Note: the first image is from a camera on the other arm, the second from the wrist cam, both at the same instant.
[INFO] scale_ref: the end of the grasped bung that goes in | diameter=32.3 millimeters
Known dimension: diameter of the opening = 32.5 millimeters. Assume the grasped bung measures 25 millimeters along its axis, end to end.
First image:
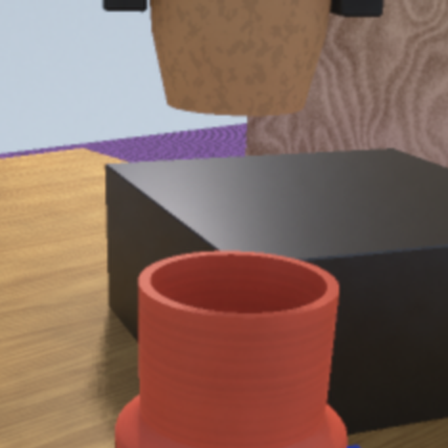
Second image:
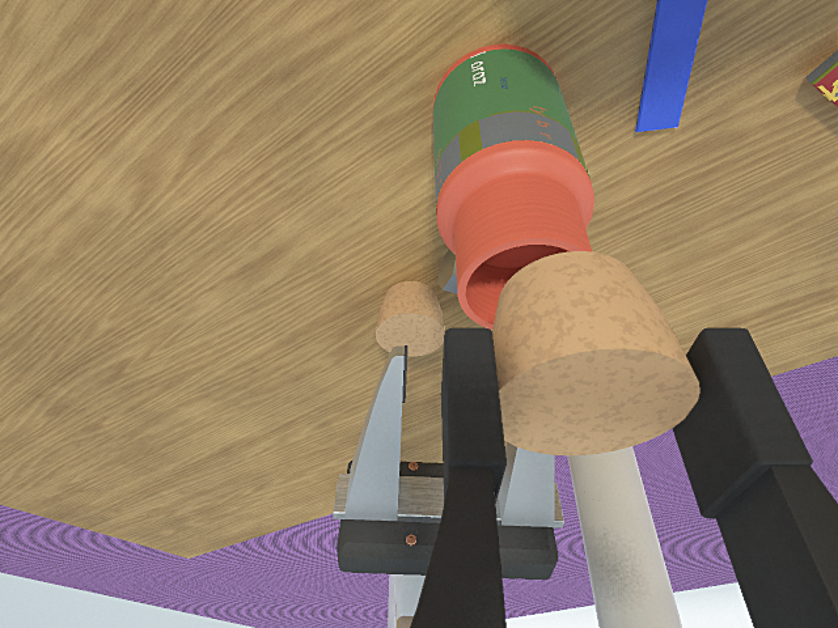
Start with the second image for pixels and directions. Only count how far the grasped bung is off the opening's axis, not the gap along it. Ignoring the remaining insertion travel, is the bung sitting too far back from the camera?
No.
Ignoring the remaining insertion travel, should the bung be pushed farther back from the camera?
Yes.
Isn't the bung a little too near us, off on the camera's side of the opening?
Yes
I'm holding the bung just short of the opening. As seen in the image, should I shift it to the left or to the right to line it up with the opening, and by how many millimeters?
To the left, 7.8 mm
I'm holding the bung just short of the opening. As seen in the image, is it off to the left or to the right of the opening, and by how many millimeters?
To the right, 7.8 mm
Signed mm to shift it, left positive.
7.8 mm
